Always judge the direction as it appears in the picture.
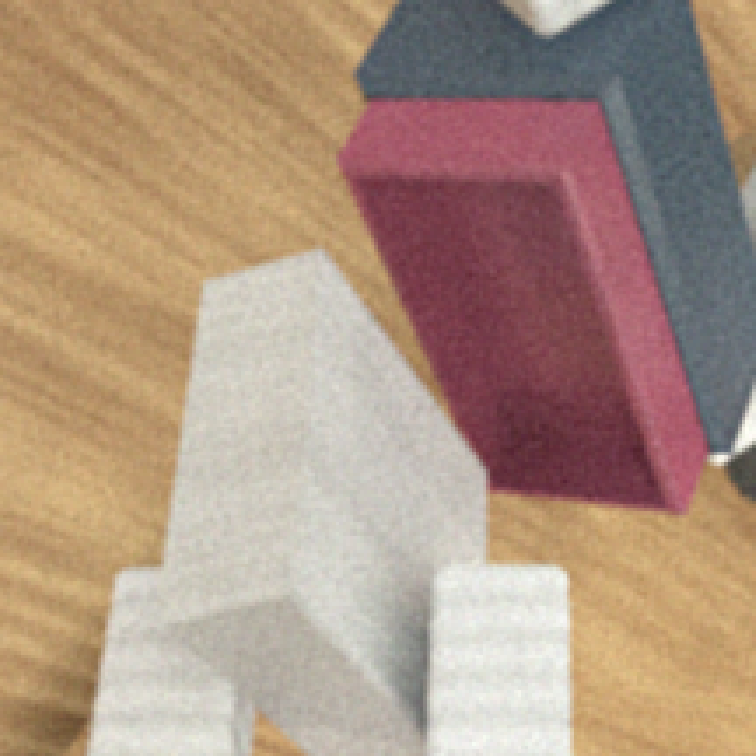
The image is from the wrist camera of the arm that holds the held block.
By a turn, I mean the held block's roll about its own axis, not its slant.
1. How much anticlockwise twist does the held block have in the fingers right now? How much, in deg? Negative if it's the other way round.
21
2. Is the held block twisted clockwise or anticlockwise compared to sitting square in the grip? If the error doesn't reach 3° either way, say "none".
Anticlockwise
